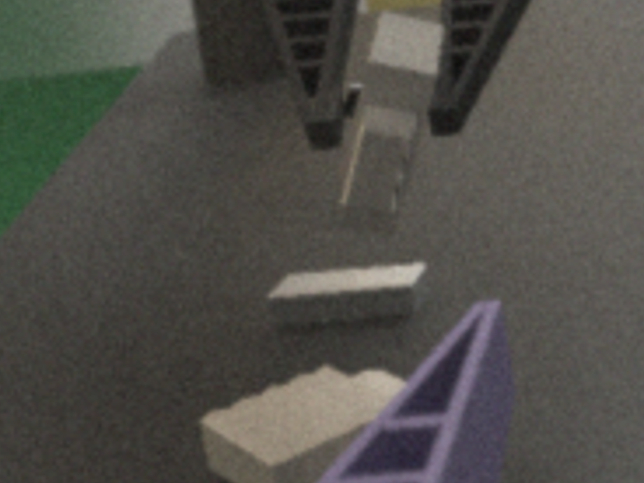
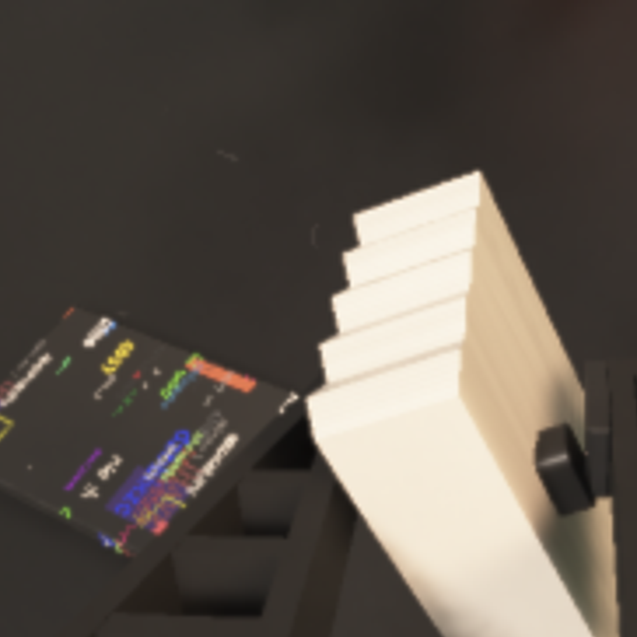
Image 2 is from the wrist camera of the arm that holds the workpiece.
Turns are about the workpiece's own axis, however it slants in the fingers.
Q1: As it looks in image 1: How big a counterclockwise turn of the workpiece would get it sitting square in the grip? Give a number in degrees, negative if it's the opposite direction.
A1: 21
